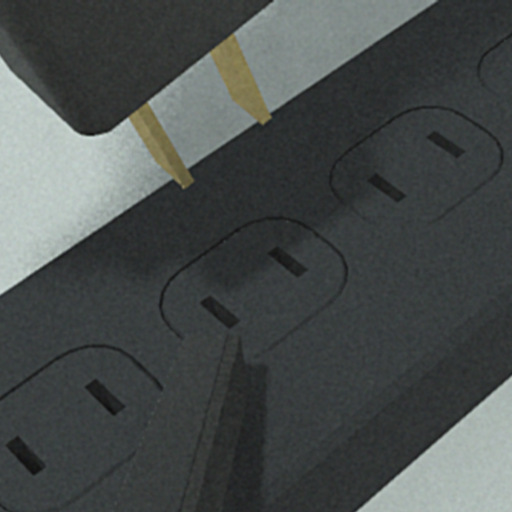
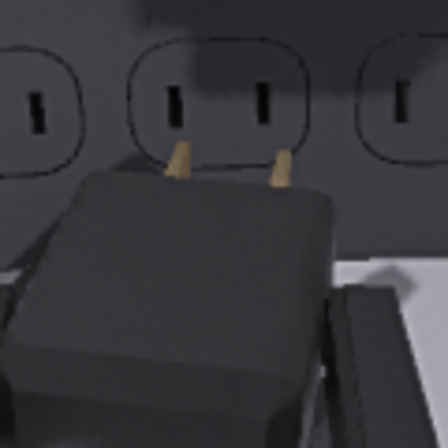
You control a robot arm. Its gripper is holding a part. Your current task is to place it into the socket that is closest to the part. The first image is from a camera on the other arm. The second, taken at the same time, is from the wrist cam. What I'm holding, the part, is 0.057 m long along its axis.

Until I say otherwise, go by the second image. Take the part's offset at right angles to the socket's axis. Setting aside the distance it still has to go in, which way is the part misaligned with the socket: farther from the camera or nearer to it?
Nearer
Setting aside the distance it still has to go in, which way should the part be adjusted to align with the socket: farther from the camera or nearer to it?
Farther
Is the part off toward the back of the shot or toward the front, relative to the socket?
Toward the front
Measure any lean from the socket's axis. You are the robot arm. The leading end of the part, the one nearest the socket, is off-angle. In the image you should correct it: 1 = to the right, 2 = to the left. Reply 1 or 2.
2
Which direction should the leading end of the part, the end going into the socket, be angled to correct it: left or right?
left
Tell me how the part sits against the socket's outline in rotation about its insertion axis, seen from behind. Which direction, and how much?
Clockwise, 2.8 degrees
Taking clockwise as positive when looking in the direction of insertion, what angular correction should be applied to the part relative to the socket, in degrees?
-2.8°
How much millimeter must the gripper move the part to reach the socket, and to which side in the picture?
1.8 mm to the left
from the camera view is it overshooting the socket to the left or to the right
to the right
